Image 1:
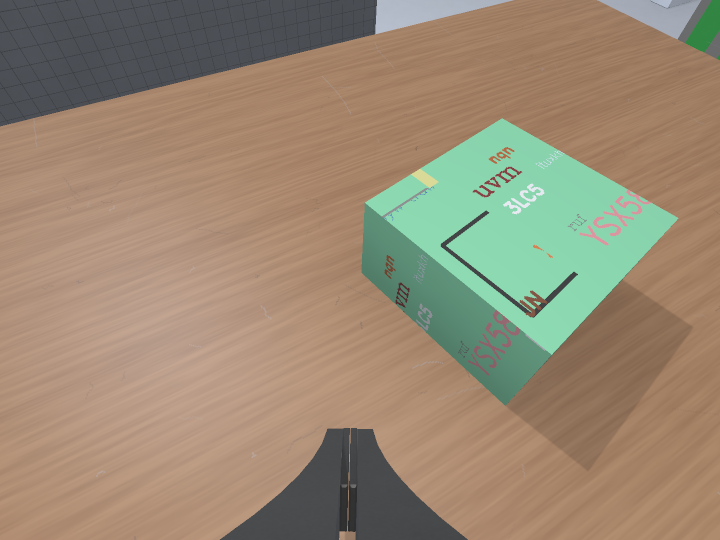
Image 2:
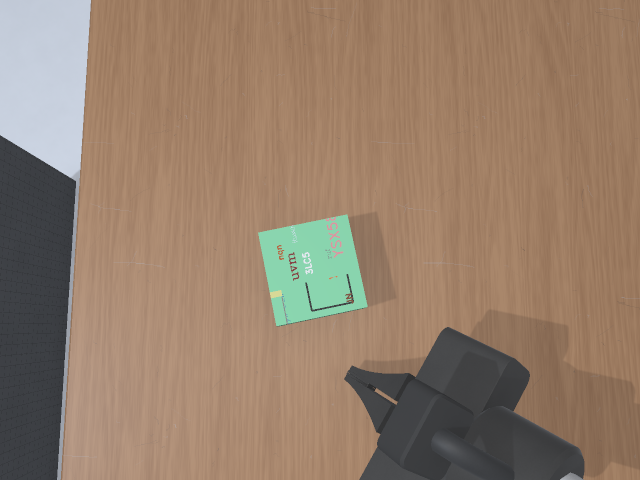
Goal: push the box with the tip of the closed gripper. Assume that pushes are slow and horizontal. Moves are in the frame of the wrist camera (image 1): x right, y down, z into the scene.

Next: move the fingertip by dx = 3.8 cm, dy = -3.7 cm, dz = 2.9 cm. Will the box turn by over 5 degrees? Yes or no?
No

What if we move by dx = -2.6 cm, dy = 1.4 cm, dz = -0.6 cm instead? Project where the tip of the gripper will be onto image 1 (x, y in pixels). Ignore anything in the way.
(250, 510)
